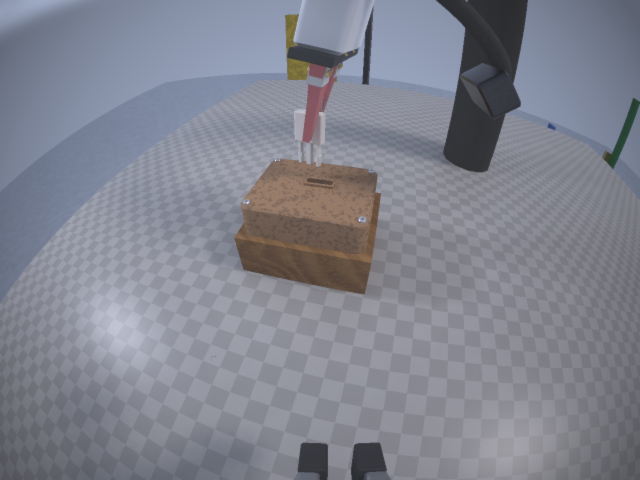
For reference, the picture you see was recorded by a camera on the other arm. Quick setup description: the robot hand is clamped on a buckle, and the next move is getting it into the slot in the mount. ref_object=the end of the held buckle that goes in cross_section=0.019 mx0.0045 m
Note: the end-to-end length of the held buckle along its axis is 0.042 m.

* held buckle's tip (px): (309,163)
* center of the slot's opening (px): (319,181)
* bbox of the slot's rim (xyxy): [306, 177, 333, 185]
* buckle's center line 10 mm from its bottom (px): (309,151)
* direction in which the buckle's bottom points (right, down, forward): [-0.01, 0.74, 0.68]
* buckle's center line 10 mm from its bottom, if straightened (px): (309,152)
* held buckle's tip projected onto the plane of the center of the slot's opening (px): (310,173)
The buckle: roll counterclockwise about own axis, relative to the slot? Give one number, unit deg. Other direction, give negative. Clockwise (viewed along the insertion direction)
-15
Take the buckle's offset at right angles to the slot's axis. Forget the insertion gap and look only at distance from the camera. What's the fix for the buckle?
Move it toward the camera.
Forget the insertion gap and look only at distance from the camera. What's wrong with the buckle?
Too far from the camera.
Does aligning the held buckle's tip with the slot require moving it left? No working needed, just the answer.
no
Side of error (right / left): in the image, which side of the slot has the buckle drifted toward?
Left
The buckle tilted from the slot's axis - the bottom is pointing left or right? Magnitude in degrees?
1 deg left
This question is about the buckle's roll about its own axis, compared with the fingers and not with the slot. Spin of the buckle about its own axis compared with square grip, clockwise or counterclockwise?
clockwise
